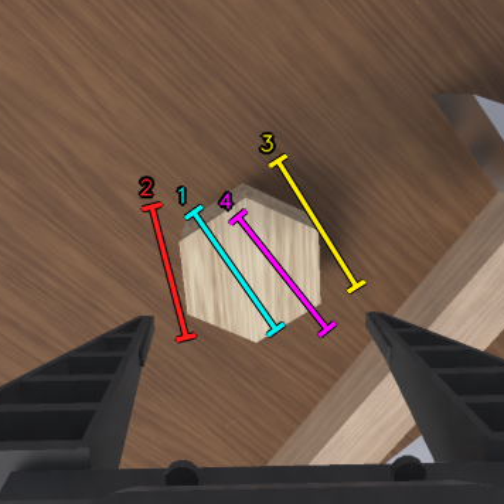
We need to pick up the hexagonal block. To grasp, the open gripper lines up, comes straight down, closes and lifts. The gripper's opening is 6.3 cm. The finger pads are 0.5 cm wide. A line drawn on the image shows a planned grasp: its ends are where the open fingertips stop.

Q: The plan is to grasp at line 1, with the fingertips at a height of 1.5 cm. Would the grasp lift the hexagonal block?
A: Yes
